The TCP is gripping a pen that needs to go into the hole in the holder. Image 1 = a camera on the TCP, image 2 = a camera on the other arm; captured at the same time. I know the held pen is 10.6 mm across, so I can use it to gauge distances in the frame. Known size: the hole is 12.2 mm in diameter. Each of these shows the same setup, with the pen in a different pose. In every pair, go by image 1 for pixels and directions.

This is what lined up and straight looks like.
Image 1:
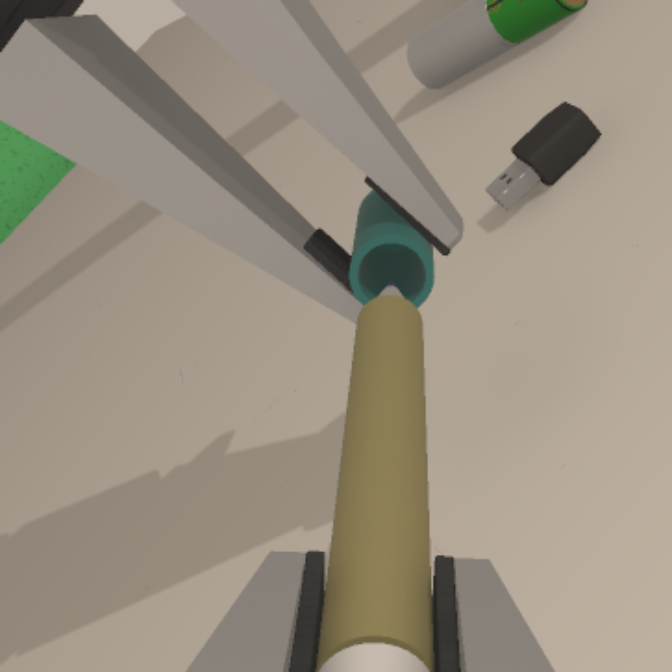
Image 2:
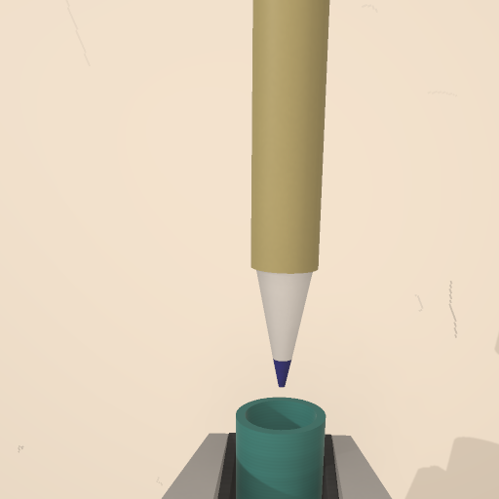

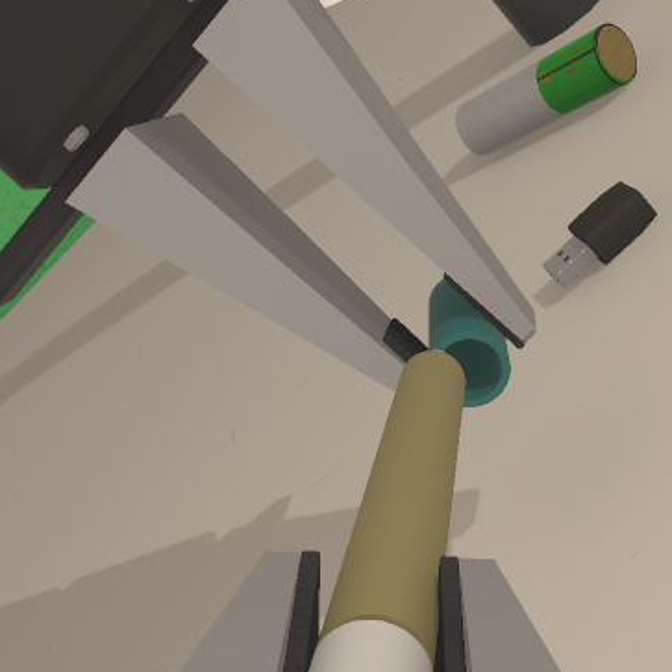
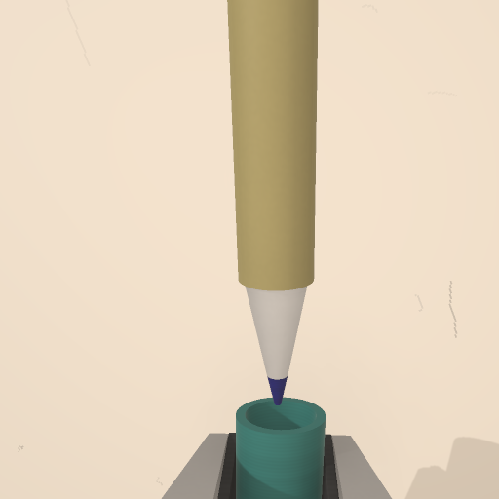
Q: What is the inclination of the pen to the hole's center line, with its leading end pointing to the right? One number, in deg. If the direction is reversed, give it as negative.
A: 3

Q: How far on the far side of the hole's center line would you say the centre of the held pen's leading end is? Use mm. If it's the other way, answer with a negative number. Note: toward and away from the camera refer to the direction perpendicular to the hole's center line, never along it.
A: -6.3
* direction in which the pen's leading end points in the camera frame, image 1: [0.07, -0.30, 0.95]
